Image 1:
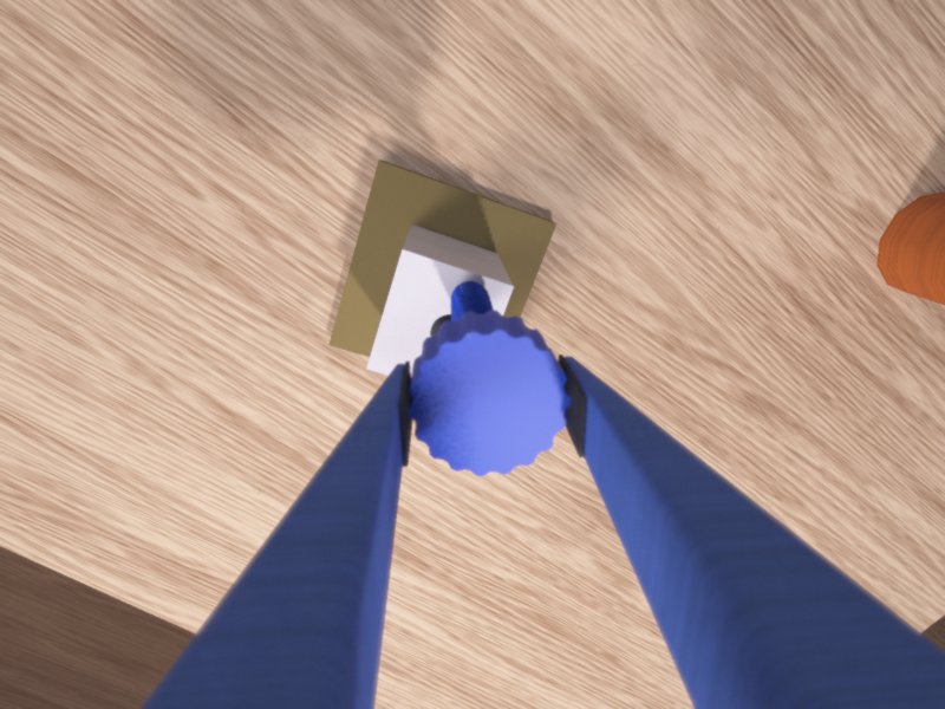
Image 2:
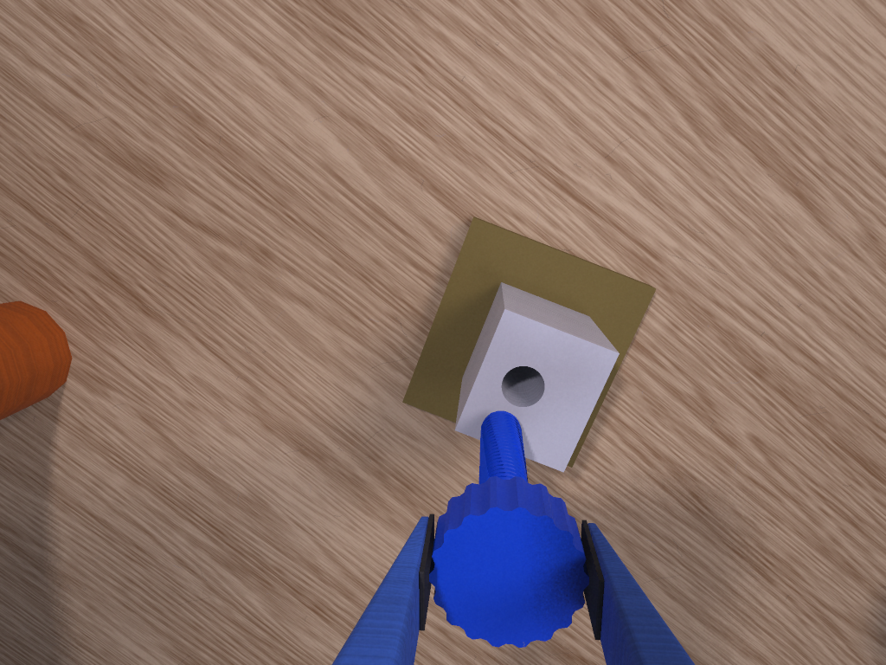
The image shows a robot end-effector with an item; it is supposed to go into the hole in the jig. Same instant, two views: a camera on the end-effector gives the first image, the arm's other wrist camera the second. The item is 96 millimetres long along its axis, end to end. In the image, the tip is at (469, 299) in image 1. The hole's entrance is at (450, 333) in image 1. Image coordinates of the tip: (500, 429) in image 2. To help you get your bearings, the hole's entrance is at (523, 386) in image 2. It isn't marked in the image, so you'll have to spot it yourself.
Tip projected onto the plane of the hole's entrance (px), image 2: (500, 424)
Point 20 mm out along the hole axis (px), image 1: (451, 350)
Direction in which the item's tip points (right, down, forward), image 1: [-0.05, -0.36, 0.93]
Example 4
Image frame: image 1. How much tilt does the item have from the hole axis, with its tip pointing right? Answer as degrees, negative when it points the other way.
0
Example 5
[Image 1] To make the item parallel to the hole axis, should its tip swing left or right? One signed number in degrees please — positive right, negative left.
0
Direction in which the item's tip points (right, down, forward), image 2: [0.07, -0.22, 0.97]
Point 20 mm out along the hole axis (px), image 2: (526, 403)
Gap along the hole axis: 5.1 mm
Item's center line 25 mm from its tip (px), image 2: (502, 455)
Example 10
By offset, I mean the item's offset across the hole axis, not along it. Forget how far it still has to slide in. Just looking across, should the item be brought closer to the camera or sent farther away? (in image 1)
farther away
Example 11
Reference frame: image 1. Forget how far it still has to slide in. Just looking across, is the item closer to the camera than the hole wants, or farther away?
closer
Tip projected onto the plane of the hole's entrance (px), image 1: (469, 296)
